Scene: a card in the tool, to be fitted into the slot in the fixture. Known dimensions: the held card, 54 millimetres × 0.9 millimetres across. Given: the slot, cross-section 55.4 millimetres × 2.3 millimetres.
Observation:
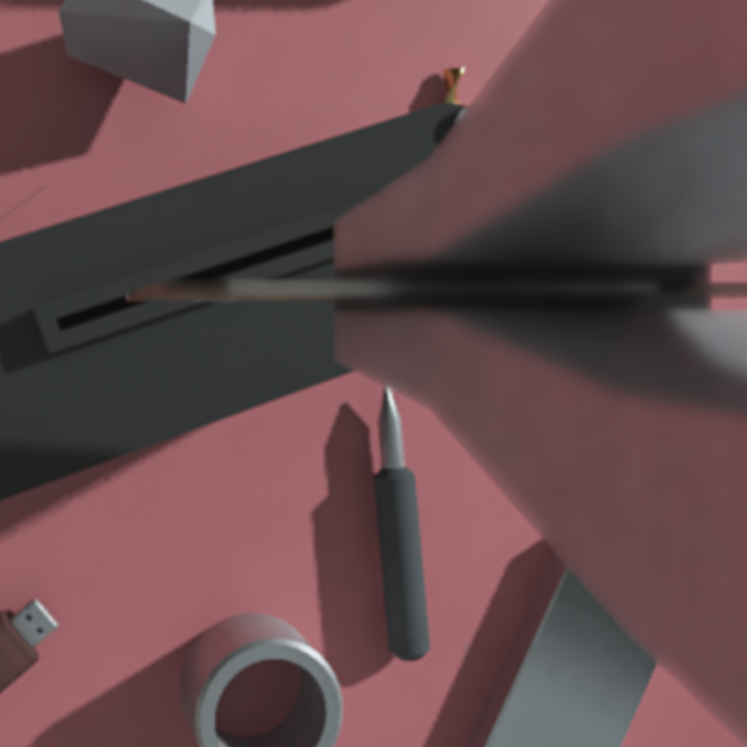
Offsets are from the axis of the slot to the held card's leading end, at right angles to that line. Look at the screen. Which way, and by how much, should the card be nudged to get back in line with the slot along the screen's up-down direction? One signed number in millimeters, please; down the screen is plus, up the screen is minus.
-5 mm
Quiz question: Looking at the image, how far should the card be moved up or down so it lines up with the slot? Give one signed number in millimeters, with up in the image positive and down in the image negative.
+5 mm
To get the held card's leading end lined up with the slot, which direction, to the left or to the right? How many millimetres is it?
left, 10 mm
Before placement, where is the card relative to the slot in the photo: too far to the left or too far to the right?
It's too far to the right.
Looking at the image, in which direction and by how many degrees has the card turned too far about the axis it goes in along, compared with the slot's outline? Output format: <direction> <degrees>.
clockwise 19
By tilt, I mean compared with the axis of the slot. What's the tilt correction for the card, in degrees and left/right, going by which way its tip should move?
5° left
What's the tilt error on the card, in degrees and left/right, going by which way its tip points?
5° right
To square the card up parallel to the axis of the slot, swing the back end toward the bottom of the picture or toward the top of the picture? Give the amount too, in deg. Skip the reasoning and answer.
up, 1°
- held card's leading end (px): [302, 297]
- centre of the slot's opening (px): [213, 273]
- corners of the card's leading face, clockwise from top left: [135, 294], [463, 294], [463, 300], [135, 300]
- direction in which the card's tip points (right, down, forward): [-0.12, -0.01, 0.99]
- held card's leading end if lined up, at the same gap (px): [239, 266]
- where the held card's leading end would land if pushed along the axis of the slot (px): [269, 300]
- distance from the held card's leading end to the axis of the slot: 11 mm
